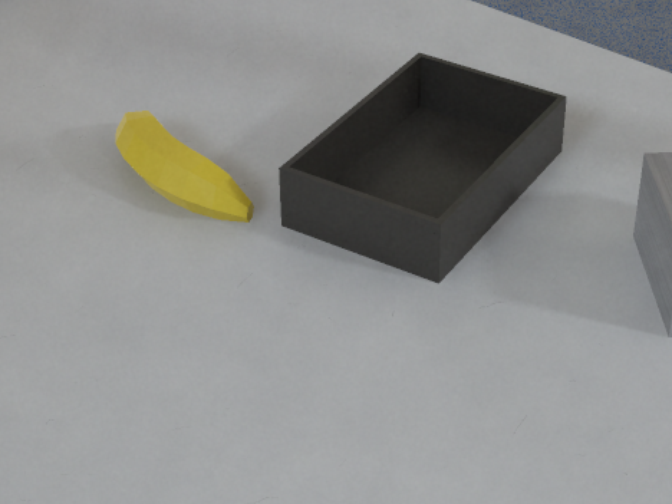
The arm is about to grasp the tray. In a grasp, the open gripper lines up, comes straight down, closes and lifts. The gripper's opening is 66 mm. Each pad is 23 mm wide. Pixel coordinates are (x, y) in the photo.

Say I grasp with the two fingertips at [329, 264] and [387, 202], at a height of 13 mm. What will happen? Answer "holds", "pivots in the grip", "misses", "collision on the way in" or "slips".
holds
